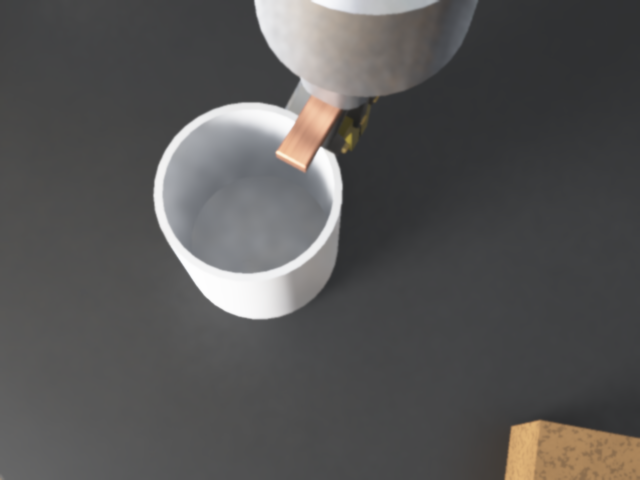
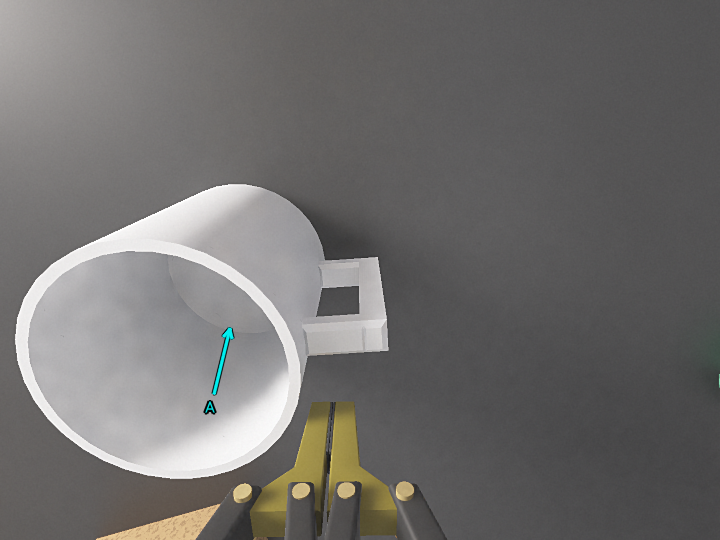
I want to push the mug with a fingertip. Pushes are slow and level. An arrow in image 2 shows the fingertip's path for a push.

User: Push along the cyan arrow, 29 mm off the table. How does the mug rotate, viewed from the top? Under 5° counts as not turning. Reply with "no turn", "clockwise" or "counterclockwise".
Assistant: no turn
